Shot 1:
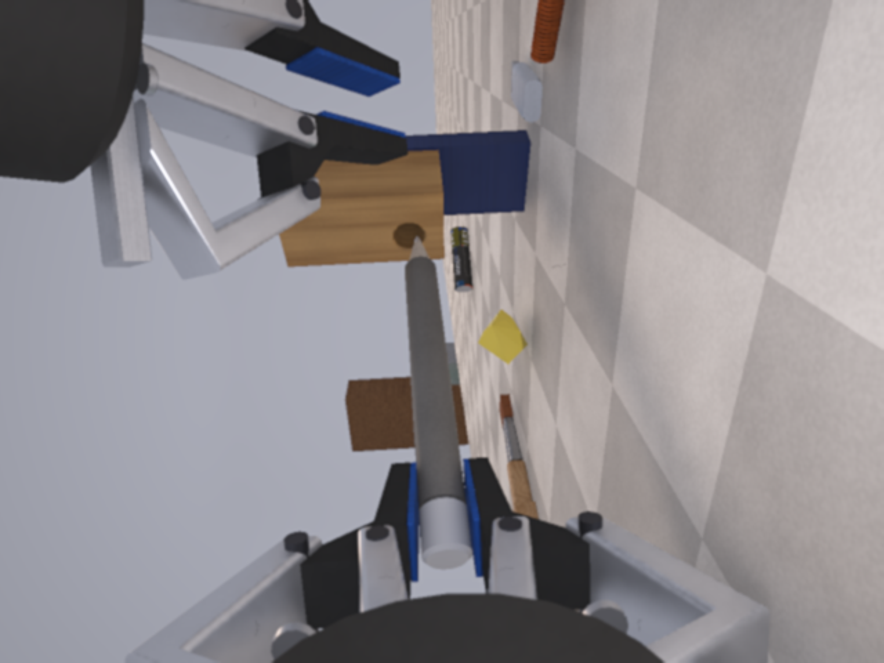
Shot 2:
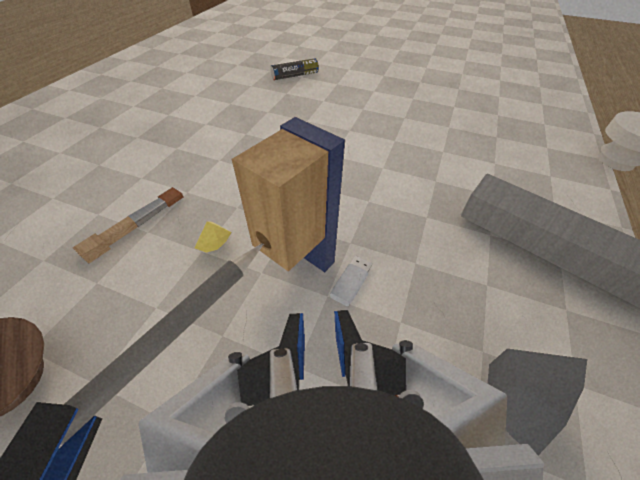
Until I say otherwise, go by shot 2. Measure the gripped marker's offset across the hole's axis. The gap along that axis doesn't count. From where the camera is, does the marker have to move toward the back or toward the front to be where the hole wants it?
front
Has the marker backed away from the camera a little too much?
Yes
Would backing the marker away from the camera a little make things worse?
Yes
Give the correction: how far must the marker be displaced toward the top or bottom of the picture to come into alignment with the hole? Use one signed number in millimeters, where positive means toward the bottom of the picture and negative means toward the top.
-1.5 mm
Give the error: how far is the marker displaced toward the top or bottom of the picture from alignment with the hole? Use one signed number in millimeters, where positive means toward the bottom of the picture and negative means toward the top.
+1.5 mm
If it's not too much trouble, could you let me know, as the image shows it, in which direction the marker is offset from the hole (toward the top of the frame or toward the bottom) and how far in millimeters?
Toward the bottom of the frame, 1.5 mm
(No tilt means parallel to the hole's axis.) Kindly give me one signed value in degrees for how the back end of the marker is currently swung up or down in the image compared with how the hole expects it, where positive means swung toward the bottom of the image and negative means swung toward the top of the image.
+2°
